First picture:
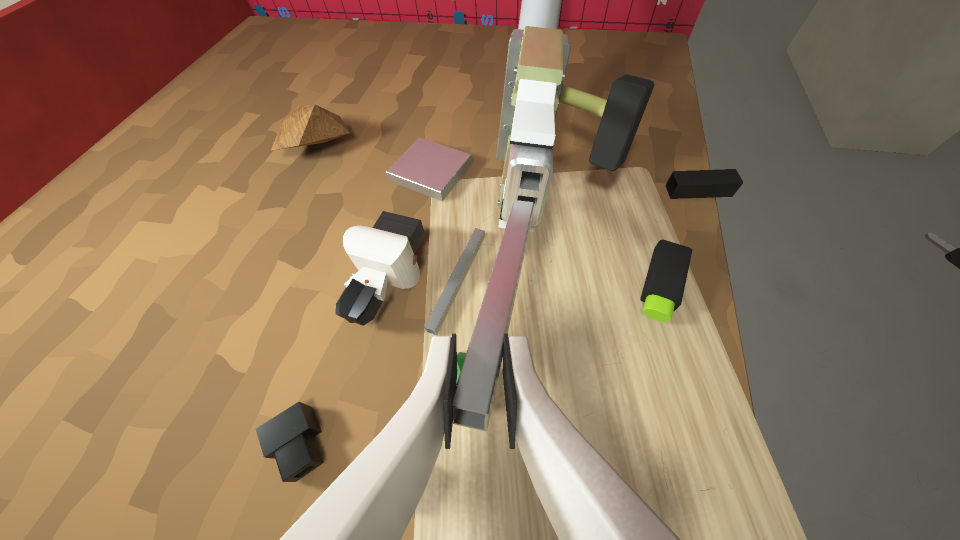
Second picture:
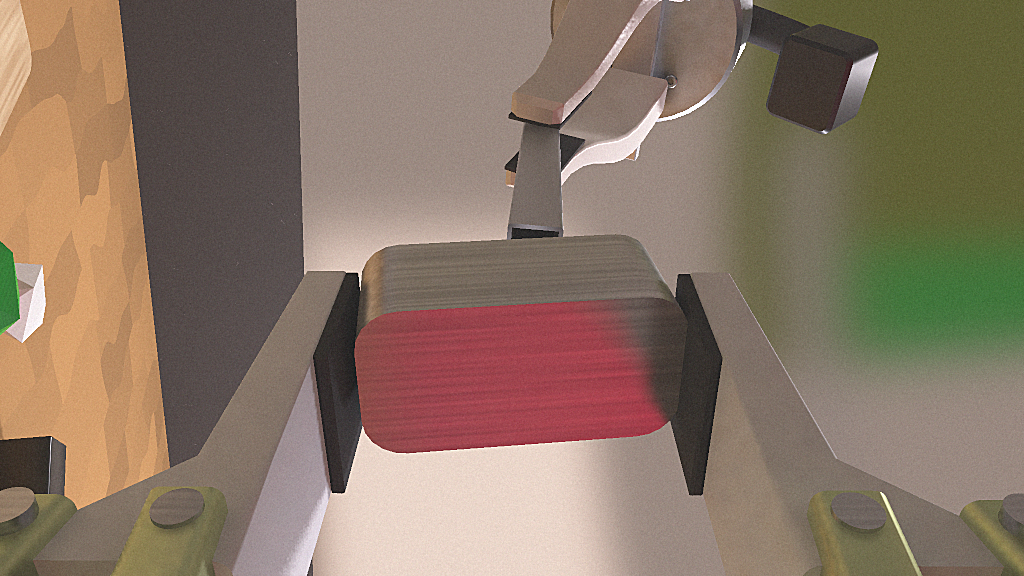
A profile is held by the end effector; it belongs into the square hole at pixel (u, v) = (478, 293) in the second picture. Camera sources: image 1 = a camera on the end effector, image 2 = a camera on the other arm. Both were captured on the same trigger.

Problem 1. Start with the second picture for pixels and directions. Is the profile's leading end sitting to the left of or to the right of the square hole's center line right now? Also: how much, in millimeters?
Right, 10.6 mm
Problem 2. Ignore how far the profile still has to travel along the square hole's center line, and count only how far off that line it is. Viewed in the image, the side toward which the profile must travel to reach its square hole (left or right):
Left
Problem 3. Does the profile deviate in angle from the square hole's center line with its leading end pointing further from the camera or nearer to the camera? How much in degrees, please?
Nearer, 7°
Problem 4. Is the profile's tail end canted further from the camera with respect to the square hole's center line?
Yes
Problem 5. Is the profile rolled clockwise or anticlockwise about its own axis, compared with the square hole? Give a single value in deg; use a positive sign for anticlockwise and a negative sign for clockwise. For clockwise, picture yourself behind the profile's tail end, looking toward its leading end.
4
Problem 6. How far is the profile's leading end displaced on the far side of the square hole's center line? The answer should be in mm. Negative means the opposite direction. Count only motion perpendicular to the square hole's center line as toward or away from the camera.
4.8
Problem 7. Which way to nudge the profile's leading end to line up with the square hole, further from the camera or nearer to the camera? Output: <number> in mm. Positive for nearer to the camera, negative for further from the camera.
4.8
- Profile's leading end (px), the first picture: (523, 210)
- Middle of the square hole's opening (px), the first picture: (526, 204)
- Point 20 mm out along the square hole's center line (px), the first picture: (524, 228)
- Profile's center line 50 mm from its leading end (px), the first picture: (506, 274)
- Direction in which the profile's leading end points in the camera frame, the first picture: [0.22, -0.63, 0.74]
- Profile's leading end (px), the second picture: (533, 251)
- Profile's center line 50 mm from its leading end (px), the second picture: (537, 177)
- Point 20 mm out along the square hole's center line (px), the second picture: (469, 239)
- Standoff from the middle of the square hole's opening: 19.0 mm
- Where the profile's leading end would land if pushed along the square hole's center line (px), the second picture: (549, 303)
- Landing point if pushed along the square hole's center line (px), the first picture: (525, 186)
